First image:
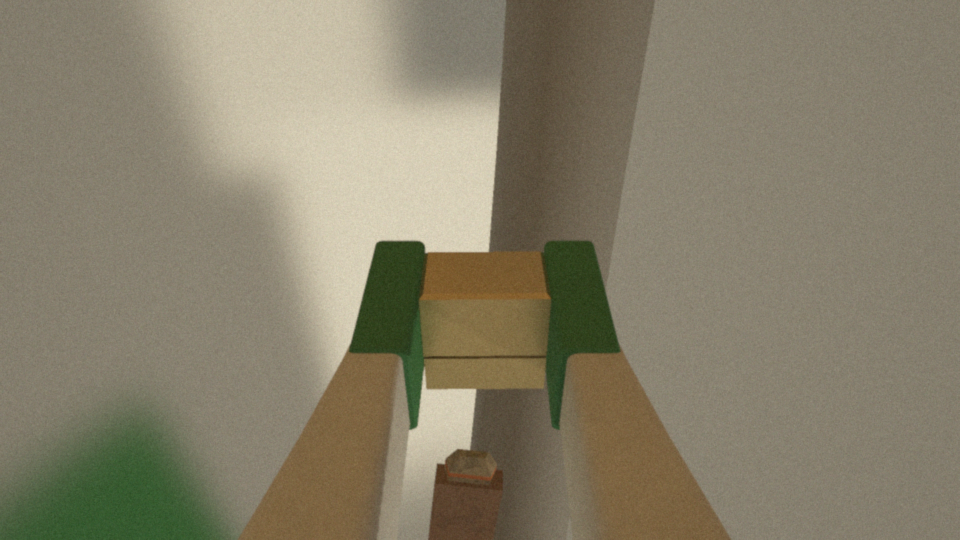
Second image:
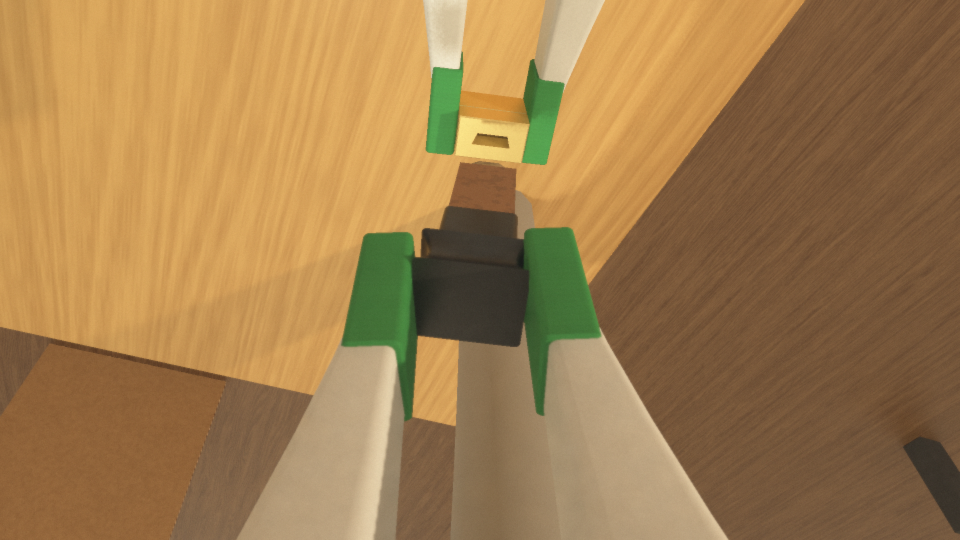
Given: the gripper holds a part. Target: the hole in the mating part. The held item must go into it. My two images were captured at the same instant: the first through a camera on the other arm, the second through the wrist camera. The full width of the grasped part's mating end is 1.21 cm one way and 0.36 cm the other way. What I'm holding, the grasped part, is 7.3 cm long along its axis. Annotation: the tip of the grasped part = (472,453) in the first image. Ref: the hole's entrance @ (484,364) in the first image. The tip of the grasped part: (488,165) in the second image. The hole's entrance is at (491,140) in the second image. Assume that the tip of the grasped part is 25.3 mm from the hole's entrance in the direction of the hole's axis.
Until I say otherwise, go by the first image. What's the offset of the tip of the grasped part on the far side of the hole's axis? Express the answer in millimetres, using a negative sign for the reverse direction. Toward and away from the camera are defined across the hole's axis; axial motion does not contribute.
-3

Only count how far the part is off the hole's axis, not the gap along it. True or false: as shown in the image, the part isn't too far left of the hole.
False

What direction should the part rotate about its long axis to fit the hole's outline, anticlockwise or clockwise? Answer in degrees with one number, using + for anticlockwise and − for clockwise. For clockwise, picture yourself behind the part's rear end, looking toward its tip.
-2.9

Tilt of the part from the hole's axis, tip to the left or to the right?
right

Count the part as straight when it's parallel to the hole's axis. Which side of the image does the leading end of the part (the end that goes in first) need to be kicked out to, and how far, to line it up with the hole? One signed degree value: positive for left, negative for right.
6.8°

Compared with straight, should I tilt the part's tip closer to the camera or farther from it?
Closer to the camera.

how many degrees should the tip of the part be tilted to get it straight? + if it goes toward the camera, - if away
+5.2°
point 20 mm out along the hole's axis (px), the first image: (484,426)
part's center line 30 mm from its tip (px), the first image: (460,536)
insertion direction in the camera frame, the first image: [0.00, -0.81, -0.58]
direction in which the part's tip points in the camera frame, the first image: [0.12, -0.86, -0.50]
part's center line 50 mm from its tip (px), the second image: (476,246)
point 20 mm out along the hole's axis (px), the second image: (495,168)
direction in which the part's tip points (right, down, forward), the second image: [0.06, -0.51, 0.86]
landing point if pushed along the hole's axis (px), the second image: (484,130)
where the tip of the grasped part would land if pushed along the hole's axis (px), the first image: (471,376)

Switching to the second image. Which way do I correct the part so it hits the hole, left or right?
right

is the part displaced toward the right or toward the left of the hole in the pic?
toward the left

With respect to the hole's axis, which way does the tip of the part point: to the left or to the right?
right

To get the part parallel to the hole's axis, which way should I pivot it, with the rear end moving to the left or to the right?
right

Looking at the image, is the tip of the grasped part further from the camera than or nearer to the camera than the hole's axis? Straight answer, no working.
nearer

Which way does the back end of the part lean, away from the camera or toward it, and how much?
Toward the camera, 6.8 degrees.

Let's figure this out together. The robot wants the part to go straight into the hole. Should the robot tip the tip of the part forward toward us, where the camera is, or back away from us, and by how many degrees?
Forward toward us, 6.8 degrees.
